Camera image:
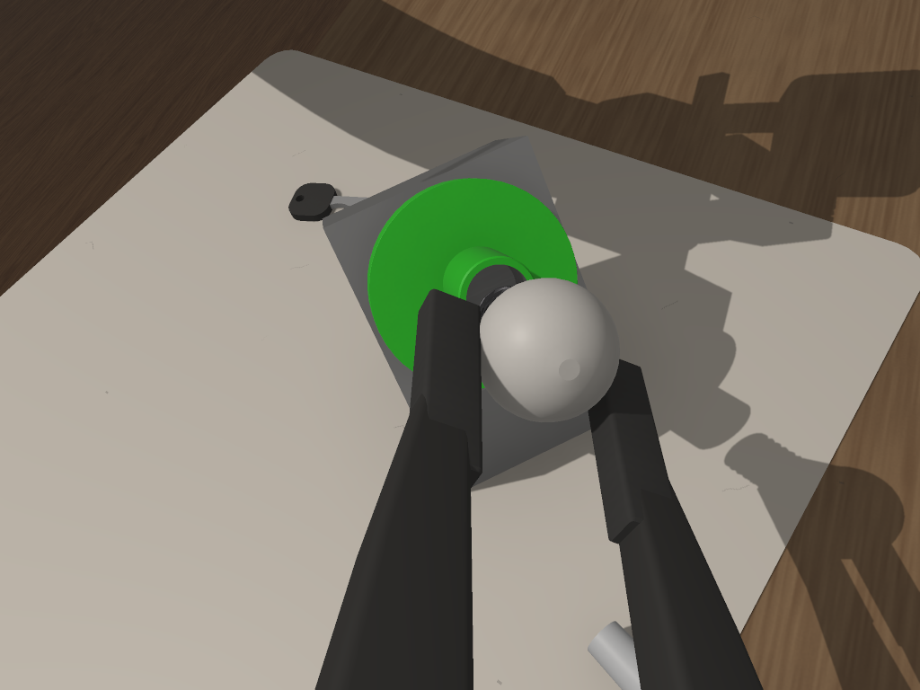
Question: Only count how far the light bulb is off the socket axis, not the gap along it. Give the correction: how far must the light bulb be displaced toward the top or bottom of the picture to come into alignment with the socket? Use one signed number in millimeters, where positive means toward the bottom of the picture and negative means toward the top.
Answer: -2.7 mm
